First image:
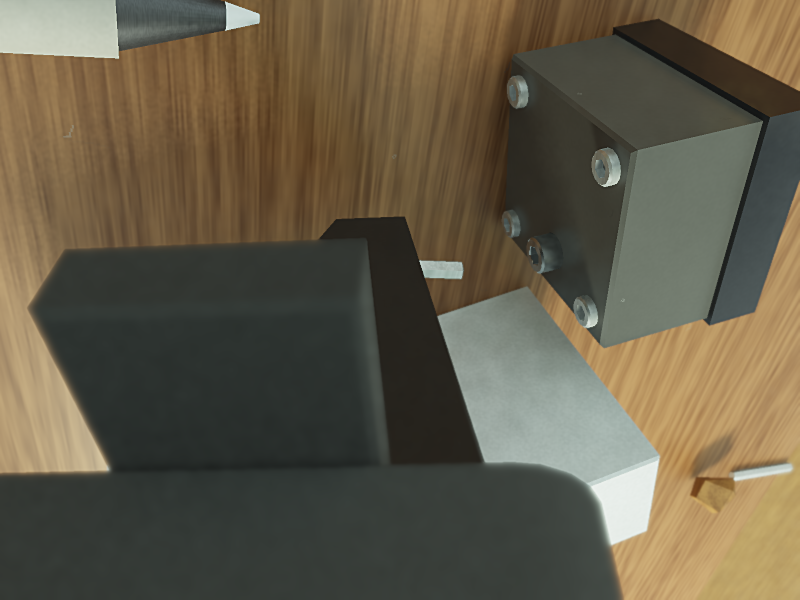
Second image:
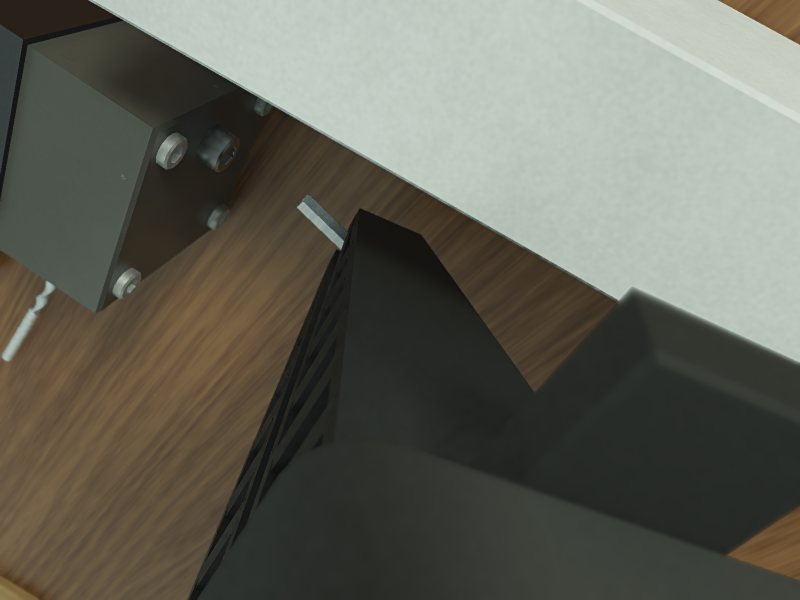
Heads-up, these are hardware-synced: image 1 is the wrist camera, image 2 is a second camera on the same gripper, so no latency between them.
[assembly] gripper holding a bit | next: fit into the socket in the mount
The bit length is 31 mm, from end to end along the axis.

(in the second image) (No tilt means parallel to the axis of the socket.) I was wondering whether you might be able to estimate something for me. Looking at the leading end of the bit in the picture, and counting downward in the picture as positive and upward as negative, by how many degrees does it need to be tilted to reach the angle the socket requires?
+10°
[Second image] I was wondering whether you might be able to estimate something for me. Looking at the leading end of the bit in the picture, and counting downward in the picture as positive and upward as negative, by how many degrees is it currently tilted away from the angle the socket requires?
-10°
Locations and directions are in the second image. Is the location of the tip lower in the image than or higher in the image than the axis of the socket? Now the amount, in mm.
1 mm higher
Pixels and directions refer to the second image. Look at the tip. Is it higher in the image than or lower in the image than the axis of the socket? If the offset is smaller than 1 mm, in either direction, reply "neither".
neither
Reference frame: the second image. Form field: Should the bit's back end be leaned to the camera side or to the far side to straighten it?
The back end should be leaned 13° to the camera side.
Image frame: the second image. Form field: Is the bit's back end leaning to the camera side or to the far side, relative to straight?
The back end leans 13° to the far side.
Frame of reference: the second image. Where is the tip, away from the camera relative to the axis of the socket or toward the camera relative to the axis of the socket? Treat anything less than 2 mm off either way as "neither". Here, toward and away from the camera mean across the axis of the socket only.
neither
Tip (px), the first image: (460, 270)
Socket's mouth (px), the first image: (534, 255)
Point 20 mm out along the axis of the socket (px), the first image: (441, 279)
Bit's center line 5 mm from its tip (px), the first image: (437, 269)
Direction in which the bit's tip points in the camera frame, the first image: [0.95, 0.02, 0.32]
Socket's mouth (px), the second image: (229, 156)
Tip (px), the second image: (302, 199)
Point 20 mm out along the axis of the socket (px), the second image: (319, 216)
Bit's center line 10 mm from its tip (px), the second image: (340, 237)
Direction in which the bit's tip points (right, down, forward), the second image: [-0.70, -0.68, -0.22]
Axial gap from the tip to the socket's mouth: 15 mm
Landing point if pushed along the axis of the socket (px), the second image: (232, 153)
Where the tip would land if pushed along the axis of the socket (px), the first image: (530, 252)
